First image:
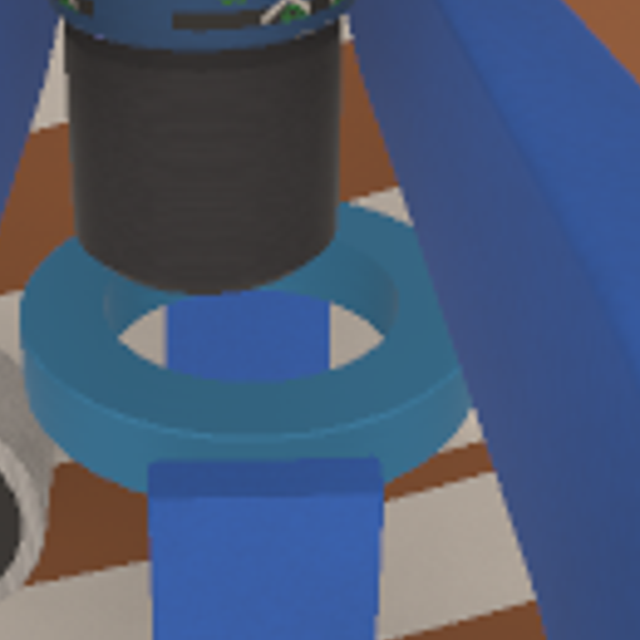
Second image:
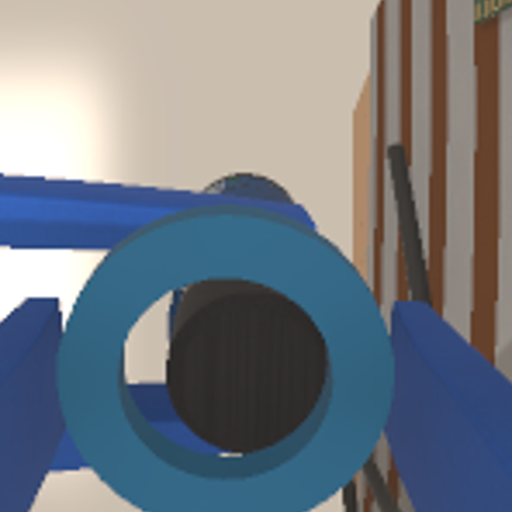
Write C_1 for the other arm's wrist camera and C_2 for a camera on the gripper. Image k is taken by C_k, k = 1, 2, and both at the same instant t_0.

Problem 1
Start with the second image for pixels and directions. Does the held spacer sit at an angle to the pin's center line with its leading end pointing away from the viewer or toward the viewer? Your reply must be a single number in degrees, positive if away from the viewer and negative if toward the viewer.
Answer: 0

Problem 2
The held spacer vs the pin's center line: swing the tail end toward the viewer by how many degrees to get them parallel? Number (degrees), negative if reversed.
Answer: 0

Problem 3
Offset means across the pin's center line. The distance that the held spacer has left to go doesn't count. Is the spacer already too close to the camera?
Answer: Yes

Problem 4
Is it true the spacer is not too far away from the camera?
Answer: Yes

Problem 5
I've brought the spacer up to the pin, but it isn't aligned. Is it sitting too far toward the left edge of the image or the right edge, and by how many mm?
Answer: The left edge, 4 mm

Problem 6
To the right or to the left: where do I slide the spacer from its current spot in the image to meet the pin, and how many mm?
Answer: To the right, 4 mm
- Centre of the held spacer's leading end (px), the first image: (251, 297)
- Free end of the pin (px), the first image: (206, 237)
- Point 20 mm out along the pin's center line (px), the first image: (208, 414)
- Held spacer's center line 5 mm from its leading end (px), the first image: (251, 343)
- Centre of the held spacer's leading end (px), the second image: (225, 362)
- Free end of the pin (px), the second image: (252, 380)
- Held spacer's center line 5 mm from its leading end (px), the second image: (225, 376)
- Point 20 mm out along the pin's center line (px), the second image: (255, 440)
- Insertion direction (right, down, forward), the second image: [0.02, -0.37, 0.93]
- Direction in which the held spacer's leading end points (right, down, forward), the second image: [0.02, -0.37, 0.93]
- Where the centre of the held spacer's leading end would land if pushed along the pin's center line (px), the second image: (226, 352)
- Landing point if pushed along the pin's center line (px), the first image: (251, 257)

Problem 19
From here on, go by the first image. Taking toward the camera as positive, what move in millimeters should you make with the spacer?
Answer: -4 mm

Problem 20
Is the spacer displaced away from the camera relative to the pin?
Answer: No
